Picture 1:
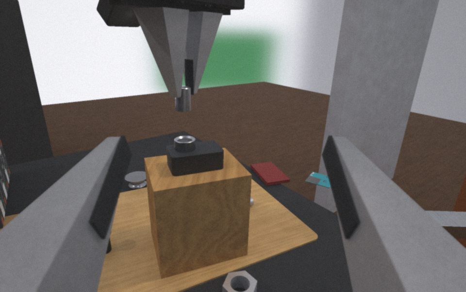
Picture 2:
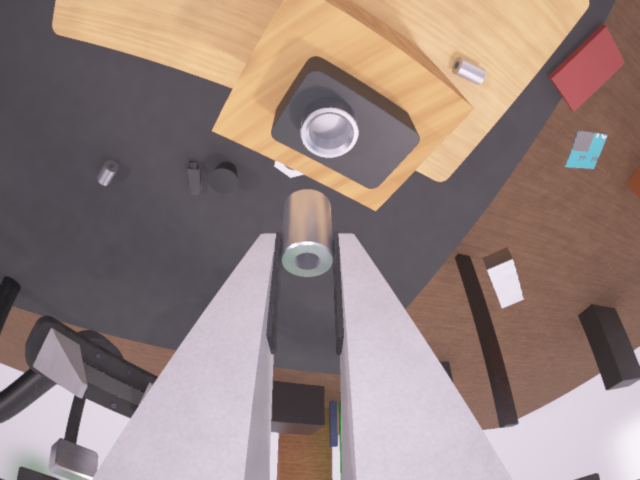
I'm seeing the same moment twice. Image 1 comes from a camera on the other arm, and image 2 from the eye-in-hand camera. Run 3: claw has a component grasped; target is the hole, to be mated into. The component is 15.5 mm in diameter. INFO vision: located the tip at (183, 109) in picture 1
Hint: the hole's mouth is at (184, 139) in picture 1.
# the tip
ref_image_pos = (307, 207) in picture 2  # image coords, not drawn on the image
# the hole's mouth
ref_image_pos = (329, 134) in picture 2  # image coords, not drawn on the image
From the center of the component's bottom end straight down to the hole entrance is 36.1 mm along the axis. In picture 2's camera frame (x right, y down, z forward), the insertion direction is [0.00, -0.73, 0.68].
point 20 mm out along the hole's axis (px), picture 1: (184, 121)
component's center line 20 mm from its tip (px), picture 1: (182, 90)
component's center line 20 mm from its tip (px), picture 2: (307, 252)
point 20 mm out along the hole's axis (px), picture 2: (331, 161)
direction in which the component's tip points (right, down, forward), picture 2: [-0.02, -0.74, 0.68]
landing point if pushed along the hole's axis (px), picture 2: (309, 150)
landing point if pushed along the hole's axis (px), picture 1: (184, 142)

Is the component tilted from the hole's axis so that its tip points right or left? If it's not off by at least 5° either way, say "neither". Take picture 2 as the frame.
neither

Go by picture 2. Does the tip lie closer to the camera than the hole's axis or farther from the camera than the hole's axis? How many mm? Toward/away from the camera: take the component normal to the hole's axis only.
farther, 7.8 mm

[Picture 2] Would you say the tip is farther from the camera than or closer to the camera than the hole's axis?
farther
